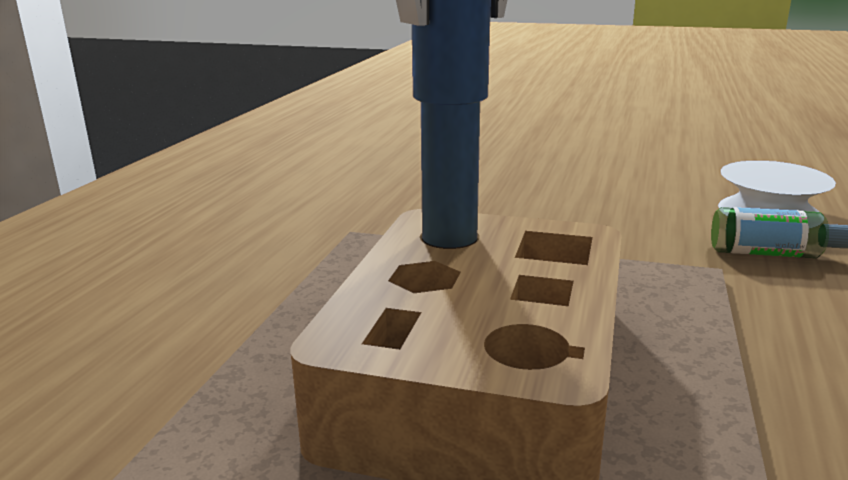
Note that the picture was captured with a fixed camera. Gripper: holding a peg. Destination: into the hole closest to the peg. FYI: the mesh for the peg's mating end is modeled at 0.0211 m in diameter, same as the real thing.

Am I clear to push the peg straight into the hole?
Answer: Yes. It's lined up and straight, so slide it straight in.
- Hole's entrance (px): (449, 236)
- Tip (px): (449, 236)
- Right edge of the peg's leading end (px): (477, 236)
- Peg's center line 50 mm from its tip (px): (450, 105)
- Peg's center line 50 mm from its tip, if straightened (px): (449, 105)
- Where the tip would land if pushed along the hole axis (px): (449, 236)
